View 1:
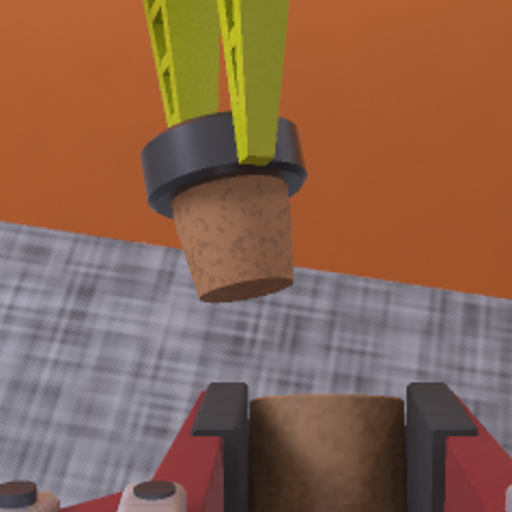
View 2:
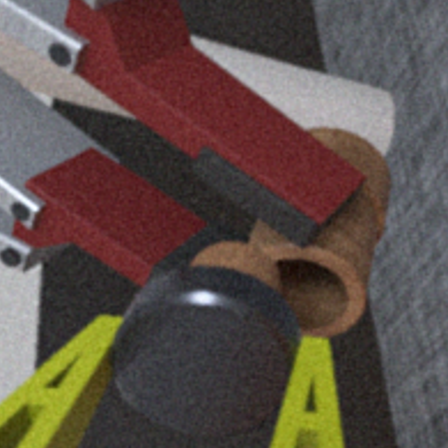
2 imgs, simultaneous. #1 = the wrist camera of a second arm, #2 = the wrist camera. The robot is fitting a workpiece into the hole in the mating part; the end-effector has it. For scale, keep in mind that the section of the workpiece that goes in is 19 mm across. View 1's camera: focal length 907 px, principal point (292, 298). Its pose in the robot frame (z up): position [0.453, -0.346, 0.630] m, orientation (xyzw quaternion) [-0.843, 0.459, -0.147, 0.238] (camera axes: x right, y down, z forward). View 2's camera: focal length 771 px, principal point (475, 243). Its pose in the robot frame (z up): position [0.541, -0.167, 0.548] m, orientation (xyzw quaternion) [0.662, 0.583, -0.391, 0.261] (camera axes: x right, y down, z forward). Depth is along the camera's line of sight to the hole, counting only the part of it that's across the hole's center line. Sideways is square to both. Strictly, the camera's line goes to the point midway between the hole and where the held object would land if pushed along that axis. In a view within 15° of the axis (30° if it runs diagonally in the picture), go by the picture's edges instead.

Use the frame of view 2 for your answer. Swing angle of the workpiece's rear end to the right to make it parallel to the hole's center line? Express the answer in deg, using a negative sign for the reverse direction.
-1
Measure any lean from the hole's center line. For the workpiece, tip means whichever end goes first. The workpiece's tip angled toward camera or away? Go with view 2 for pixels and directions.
away
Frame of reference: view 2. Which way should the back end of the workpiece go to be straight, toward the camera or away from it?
Away from the camera, by 11°.
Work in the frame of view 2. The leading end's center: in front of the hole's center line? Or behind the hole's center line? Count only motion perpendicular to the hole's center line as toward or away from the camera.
in front
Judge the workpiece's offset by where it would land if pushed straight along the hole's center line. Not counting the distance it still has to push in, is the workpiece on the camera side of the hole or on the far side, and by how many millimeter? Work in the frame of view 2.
On the camera side, 15.1 mm.
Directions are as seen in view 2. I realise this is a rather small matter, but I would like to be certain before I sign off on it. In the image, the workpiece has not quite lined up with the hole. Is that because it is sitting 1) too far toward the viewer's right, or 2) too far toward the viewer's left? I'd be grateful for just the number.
2
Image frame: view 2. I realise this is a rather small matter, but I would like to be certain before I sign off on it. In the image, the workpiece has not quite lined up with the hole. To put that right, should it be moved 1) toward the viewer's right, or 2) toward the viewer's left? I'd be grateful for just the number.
1
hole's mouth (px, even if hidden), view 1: (326, 400)
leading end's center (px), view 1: (246, 290)
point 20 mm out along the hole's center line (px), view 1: (325, 286)
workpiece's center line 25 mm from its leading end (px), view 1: (219, 145)
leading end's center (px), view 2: (235, 280)
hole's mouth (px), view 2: (300, 295)
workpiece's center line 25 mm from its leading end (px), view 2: (203, 369)
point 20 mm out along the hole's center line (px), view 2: (281, 367)
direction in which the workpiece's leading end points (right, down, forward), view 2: [-0.08, -0.49, 0.87]
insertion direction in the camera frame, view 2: [0.01, -0.63, 0.78]
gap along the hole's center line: 16.4 mm
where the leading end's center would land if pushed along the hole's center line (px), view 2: (256, 223)
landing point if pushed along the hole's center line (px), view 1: (245, 393)
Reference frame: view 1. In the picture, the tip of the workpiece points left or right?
right
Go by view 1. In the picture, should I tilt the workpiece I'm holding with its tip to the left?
Yes
